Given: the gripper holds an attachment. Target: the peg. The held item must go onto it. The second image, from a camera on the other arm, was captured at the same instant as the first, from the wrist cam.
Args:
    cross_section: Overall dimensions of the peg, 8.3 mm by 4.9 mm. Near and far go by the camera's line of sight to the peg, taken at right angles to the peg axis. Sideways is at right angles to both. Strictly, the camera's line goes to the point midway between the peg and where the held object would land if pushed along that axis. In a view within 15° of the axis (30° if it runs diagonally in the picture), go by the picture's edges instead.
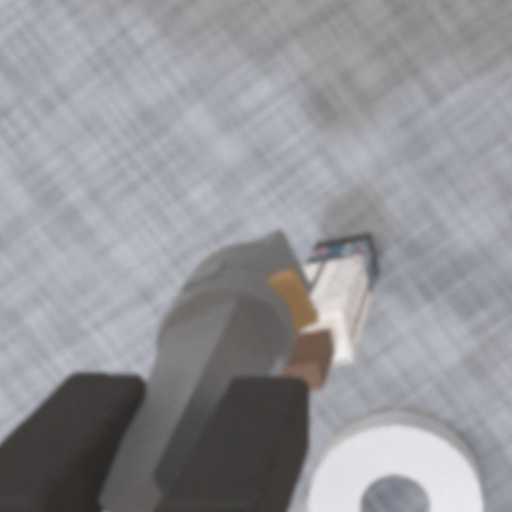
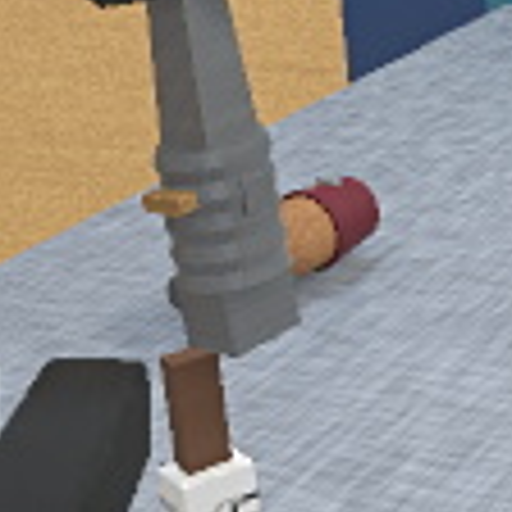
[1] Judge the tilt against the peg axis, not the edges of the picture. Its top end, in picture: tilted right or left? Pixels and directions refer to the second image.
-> left
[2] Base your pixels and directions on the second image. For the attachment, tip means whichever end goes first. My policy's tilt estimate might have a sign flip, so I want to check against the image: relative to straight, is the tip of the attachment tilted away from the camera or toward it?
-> The tip is tilted toward the camera.
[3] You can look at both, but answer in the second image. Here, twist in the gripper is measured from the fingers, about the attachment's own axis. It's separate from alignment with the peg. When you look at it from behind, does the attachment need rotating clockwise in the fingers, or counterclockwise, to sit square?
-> clockwise
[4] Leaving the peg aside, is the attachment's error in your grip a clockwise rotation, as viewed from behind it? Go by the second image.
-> No
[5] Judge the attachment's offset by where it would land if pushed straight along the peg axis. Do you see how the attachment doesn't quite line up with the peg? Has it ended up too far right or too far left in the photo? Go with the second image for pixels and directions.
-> It's ended up too far right.
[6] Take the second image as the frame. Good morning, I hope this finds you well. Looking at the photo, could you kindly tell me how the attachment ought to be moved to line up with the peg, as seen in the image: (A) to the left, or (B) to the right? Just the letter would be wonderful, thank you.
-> A
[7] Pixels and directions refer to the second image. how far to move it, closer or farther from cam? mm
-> farther, 18.3 mm
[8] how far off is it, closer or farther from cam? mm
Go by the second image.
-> closer, 18.3 mm
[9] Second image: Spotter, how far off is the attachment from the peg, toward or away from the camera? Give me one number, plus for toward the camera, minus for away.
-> +18.3 mm
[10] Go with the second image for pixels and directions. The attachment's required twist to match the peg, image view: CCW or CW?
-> CW
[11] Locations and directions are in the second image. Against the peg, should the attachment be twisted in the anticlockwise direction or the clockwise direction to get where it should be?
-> clockwise
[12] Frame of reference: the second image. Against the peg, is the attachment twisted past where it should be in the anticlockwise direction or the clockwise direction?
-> anticlockwise
